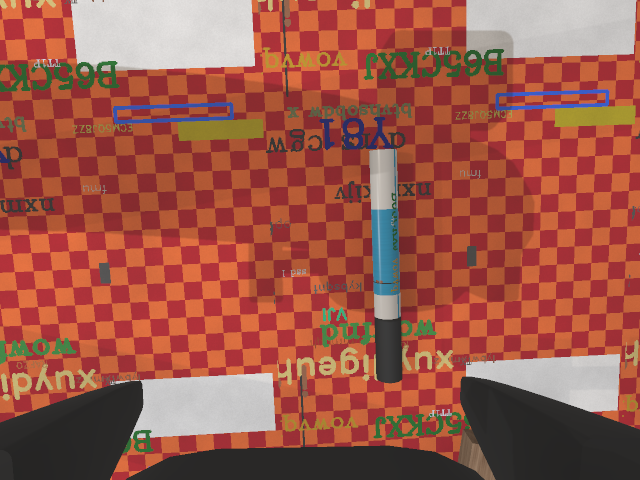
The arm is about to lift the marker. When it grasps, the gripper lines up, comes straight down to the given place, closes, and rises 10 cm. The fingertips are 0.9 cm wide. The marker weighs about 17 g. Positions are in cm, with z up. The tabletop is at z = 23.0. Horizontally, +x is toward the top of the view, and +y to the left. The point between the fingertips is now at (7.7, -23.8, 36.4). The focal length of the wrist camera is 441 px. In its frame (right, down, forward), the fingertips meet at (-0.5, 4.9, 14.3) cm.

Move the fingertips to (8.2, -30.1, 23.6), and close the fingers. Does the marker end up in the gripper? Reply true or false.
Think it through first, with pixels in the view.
Open fingertips: (321, 285) and (487, 284)
Their height above the table: 0.6 cm
Way in: clear.
The fingers overlap it by 1.0 cm from their tips.
Width at the pads: 1.7 cm
Once gripped, the pads press on it about 5° from head-on.
Weight: about 17 g
Center of mass: (386, 268), 1.1 cm horizontally from the middle of where it's gripped
The pads can hold that.
Answer: true
